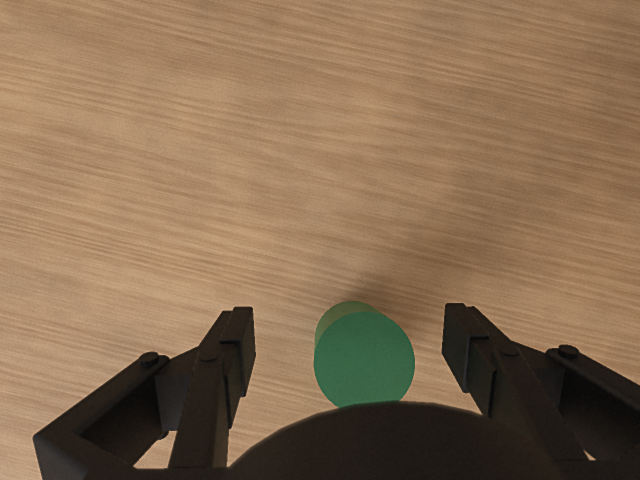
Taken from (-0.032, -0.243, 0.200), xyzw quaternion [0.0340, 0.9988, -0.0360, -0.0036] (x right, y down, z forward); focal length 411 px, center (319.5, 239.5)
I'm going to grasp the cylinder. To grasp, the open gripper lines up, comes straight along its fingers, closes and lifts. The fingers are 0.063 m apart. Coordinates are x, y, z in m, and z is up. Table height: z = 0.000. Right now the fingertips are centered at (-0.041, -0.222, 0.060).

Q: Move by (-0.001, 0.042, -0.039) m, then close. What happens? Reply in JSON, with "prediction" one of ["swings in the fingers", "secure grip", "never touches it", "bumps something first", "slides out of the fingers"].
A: {"prediction": "never touches it"}

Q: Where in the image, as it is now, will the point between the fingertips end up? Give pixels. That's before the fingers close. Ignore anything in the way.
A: (352, 418)

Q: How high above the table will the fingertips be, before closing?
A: 0.022 m

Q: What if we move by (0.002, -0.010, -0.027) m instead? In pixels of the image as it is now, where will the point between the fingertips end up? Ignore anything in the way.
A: (337, 294)
